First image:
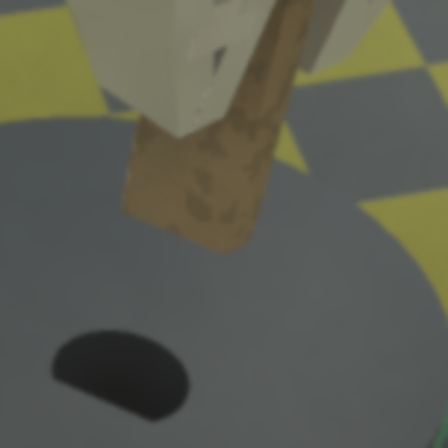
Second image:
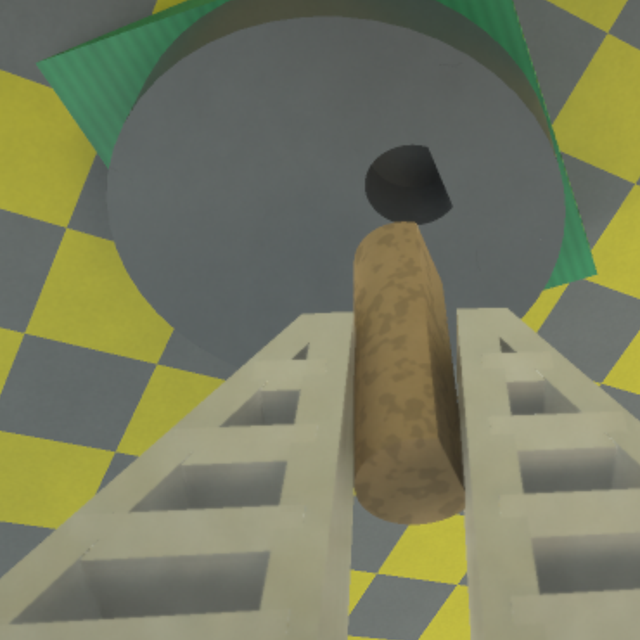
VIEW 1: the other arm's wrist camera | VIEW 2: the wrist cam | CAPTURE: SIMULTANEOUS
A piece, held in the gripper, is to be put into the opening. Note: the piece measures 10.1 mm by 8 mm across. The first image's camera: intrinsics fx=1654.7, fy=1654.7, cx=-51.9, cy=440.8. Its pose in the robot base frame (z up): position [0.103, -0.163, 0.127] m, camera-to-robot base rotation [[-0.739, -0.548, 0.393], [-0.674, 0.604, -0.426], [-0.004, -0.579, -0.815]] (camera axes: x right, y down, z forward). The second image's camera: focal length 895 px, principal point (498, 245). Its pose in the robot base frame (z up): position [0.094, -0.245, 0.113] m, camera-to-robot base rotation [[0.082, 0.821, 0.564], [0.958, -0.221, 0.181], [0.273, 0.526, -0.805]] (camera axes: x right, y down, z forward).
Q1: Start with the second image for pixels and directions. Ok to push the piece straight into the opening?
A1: No. Tilt the piece's rear end 3 deg to the left, pivoting on its leading end. Move the piece 1.1 mm to the right and 1.9 mm away from the viewer. Then slide it straight in.
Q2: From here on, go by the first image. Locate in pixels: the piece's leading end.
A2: (188, 212)
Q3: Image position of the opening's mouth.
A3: (120, 376)
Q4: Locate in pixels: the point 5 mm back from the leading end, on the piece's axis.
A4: (200, 158)
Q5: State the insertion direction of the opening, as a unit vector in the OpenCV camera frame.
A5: [-0.09, 0.71, 0.70]
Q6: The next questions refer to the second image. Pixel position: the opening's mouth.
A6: (412, 186)
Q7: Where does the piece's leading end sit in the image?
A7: (403, 262)
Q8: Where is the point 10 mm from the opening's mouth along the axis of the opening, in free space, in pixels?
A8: (413, 234)
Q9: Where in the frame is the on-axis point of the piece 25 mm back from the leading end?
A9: (417, 444)
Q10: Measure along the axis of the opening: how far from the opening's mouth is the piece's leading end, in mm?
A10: 17.5 mm
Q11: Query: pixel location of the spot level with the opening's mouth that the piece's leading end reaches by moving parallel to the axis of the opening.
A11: (403, 172)
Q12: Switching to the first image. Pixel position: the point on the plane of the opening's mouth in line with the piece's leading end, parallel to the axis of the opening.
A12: (146, 383)
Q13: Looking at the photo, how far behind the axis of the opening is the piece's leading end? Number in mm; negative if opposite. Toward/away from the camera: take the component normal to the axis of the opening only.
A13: -0.2
